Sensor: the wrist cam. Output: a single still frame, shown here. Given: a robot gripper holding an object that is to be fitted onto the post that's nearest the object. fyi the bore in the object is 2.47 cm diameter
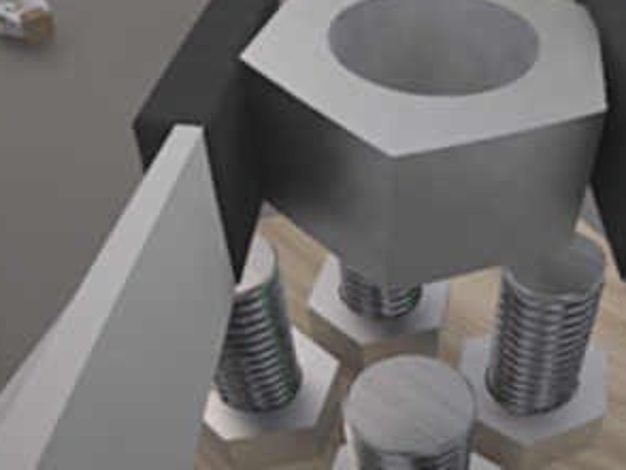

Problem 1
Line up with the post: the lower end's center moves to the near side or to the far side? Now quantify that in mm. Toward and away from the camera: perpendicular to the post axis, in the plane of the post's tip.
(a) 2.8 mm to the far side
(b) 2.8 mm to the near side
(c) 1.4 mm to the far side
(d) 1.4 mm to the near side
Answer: b

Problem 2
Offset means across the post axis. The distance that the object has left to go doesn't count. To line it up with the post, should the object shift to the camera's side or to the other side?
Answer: the camera's side

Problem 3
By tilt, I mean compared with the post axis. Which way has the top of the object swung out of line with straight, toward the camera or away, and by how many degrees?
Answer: Toward the camera, 2°

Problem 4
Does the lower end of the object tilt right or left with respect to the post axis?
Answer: left
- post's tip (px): (410,401)
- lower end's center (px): (424,167)
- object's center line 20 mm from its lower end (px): (433,39)
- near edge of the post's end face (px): (409,451)
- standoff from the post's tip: 55.5 mm
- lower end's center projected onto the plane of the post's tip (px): (421,389)
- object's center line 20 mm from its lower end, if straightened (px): (425,35)
